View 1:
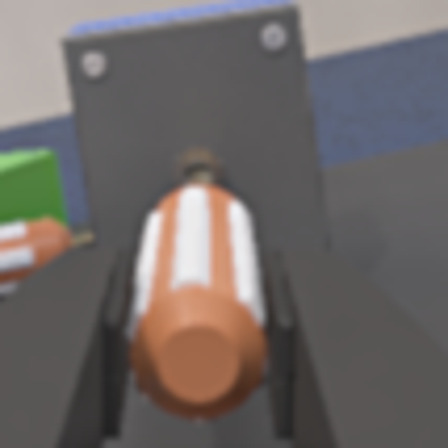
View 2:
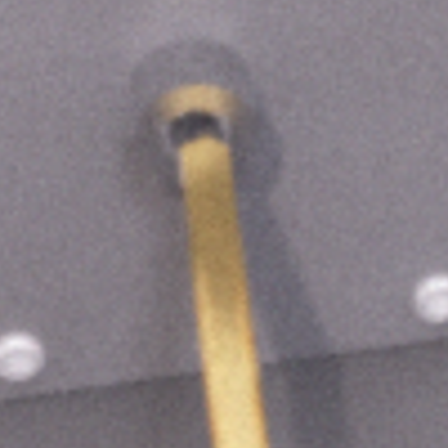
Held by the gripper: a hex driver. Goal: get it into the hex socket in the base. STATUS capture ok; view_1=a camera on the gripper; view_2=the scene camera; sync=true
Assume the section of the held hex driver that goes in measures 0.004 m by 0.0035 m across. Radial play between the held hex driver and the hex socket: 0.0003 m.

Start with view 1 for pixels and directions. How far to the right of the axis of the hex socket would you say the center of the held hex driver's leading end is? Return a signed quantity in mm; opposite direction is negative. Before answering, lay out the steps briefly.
Tip at [200, 179], hex socket at [198, 174]
Gap along the axis ≈ 1.5 mm
Pushed straight in, it lands at [200, 178]
Its miss has a component of 2.7 px right
Scale that way ≈ 5.49 px/mm
Offset = 2.7 / 5.49 = 0.5 mm
=> 0.5
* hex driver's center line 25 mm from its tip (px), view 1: [200, 202]
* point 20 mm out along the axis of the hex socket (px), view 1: [197, 191]
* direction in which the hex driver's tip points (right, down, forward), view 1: [0.00, -0.21, 0.98]
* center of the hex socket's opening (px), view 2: [196, 135]
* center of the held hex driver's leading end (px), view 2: [204, 156]
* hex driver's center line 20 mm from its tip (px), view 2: [226, 330]
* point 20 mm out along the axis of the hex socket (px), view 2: [218, 308]
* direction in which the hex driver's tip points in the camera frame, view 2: [-0.14, -0.55, 0.82]
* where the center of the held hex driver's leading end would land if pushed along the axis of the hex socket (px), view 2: [202, 143]
